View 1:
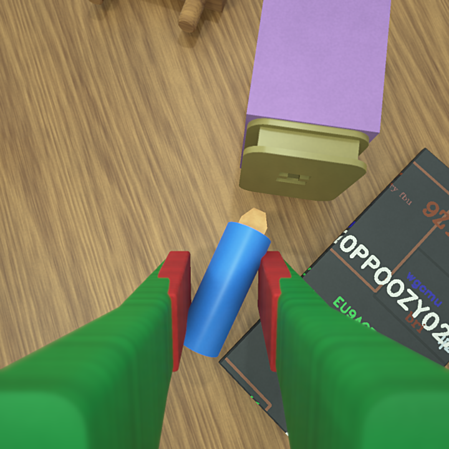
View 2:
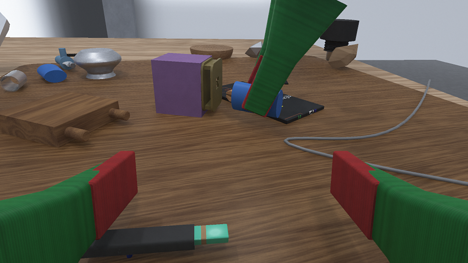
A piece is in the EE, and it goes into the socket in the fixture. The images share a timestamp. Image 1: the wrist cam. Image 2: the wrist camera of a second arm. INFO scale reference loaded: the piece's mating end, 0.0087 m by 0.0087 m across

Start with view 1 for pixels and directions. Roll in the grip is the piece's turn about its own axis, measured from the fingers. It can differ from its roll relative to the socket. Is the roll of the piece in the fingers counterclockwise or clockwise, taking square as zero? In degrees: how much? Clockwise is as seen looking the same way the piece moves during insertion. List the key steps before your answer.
Across its leading end, its midline runs from (253, 208) to (264, 214)
Square in the fingers, that would run from (253, 208) to (264, 214)
So it's rolled about 0°
Answer: 0°
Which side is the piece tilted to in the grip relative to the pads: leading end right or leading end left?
Right
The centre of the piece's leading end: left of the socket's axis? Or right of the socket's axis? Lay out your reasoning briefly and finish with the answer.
Leading end at (259, 211), socket at (292, 178)
Gap along the axis ≈ 10.4 mm
Pushed straight in, it lands at (263, 180)
Its miss has a component of 29.1 px left
Scale that way ≈ 3.19 px/mm
Offset = 29.1 / 3.19 = 9.1 mm
Answer: Left
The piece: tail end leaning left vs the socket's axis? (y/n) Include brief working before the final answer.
Leading end at (259, 211)
30 mm back along its center line: (219, 297)
If it were straight, that would be at (246, 306)
The difference has a component of 27.7 px left
At about 3.24 px/mm, that's 27.7 / 3.24 = 8.5 mm
Its tail end leans asin(8.5 / 30) = 16° that way, so its leading end points right
Answer: Yes
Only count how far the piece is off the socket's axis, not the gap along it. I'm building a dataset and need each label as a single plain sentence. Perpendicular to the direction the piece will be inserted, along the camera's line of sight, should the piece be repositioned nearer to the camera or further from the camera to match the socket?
It should be repositioned nearer to the camera.
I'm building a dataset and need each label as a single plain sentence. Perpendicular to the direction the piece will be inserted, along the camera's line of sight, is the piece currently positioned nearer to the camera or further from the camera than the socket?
It is positioned further from the camera.
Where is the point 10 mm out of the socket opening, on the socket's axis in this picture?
(289, 210)
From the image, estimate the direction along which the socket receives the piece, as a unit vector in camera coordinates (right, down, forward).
[0.15, -0.98, 0.16]
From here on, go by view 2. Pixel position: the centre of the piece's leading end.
(227, 93)
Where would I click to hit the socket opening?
(217, 82)
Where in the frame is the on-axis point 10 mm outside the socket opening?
(229, 83)
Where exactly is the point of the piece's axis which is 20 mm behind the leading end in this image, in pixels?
(249, 98)
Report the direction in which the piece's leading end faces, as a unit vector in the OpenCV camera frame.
[-0.88, -0.23, 0.41]
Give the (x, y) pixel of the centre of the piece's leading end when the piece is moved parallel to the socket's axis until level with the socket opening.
(215, 92)
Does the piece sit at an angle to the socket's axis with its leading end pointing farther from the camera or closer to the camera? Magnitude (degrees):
16° farther
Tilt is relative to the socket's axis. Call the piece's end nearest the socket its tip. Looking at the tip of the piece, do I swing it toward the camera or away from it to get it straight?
Toward
